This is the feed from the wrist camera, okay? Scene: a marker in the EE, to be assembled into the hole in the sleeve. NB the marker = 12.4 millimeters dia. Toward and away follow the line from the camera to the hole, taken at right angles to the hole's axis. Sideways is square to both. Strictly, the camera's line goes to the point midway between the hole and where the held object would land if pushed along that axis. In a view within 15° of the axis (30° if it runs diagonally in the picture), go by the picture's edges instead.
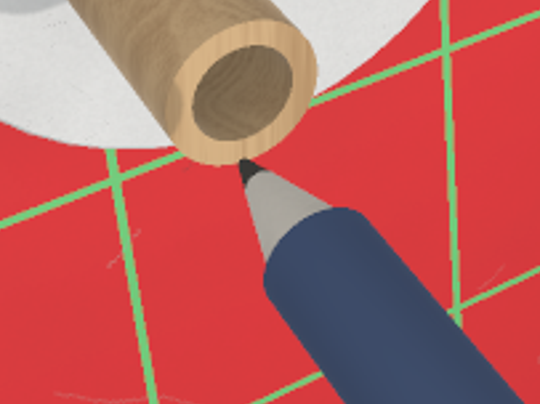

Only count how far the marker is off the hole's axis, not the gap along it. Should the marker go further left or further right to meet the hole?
right
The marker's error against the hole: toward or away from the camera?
Toward
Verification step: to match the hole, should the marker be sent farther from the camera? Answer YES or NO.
YES
